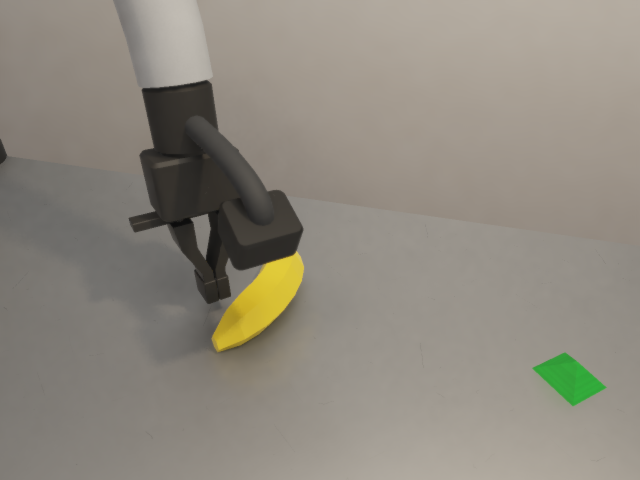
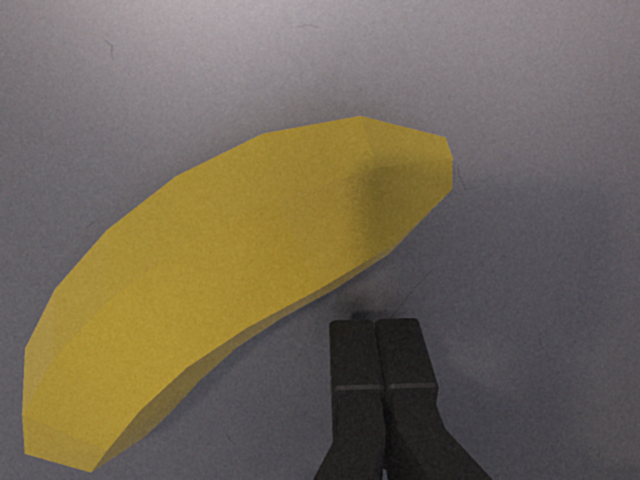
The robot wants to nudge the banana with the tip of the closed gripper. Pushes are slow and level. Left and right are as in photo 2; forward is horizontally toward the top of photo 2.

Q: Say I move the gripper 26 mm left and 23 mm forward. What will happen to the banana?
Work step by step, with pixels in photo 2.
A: The push goes from [372, 360] to [244, 263].
In photo 2, it goes mostly left.
The center of mass is at [190, 301].
The push's line passes above the center of mass.
Pushing left, above the center of mass, turns it counterclockwise.
Answer: It slides, and turns counterclockwise by about 30° (seen from above).

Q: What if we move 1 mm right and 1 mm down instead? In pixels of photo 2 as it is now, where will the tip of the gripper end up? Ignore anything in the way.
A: [377, 358]

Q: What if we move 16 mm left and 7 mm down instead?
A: [298, 342]

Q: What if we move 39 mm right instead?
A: [550, 360]

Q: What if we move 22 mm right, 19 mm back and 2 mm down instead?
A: [459, 419]
